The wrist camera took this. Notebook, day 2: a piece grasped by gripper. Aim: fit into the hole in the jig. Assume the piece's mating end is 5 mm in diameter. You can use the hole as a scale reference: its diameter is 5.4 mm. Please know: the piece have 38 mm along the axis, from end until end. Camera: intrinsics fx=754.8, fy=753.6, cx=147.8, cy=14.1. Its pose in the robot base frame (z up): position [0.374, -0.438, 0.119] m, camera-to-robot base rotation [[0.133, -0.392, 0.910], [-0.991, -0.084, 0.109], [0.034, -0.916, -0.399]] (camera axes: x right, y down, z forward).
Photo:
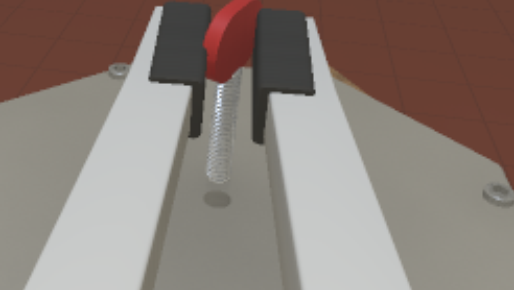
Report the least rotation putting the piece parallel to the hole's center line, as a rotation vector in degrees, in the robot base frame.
[-1, 3, 0]
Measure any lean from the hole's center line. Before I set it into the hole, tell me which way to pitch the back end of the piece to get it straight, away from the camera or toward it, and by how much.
Away from the camera by 3°
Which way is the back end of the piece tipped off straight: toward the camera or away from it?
The back end is tipped toward the camera.
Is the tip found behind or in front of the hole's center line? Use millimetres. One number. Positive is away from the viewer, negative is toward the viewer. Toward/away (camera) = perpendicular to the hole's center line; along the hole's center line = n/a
5.1
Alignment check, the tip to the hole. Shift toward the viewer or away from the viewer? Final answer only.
toward
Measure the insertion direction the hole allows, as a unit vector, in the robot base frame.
[0.00, 0.00, -1.00]
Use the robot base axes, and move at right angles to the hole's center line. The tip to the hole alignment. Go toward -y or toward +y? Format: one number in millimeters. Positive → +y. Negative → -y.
-0.3
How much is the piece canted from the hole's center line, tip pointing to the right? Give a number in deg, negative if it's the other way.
-1
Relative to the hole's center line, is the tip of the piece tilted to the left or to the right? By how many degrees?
left, 1°
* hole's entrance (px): (217, 199)
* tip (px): (217, 175)
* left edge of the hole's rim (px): (203, 197)
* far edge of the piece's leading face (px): (218, 168)
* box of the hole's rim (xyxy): [203, 190, 231, 208]
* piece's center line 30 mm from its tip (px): (231, 43)
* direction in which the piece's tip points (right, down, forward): [-0.04, 0.89, 0.45]
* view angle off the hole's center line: 53°
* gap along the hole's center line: 1.8 mm
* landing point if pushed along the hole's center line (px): (217, 183)
